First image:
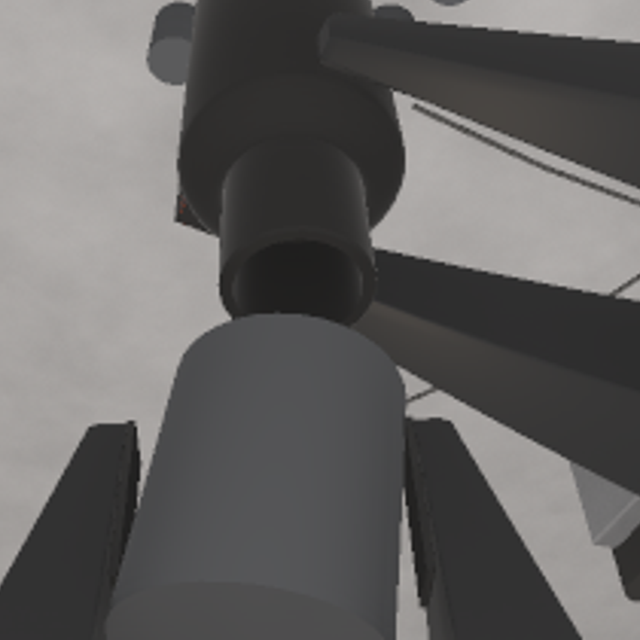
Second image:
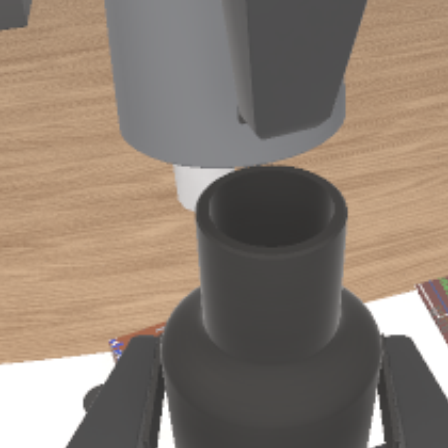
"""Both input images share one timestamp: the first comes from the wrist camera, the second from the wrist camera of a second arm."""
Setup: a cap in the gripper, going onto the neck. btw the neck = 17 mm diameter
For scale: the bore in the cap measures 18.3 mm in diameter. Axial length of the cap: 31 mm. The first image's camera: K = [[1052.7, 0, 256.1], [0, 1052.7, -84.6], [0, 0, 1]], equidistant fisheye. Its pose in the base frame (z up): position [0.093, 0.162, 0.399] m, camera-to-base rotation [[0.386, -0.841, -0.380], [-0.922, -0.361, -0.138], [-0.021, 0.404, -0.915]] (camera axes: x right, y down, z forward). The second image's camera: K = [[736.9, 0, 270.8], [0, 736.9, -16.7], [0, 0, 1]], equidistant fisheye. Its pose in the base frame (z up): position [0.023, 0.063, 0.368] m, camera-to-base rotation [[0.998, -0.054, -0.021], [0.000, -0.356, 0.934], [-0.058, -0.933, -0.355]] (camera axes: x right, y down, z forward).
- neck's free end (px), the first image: (298, 289)
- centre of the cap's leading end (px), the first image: (290, 394)
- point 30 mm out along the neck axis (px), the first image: (309, 512)
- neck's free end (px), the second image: (271, 206)
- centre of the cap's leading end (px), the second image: (232, 116)
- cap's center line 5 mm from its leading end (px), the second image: (229, 71)
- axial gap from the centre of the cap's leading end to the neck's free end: 12 mm
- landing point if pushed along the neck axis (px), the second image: (235, 208)
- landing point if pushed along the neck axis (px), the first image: (287, 316)
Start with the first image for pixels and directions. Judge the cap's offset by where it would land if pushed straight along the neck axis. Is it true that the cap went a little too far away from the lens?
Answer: Yes
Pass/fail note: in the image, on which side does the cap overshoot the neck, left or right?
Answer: Left
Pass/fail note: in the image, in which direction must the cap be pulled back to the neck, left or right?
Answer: Right
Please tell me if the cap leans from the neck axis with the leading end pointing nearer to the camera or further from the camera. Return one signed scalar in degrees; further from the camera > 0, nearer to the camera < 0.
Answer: 1
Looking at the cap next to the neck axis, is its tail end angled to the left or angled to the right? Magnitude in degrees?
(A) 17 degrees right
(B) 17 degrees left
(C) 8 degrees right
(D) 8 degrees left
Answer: D
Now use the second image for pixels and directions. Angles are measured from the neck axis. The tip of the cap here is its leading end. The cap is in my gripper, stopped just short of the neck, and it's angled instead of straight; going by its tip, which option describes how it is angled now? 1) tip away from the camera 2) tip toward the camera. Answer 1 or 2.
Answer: 2
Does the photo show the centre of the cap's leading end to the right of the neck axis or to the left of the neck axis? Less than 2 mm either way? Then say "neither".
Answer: left
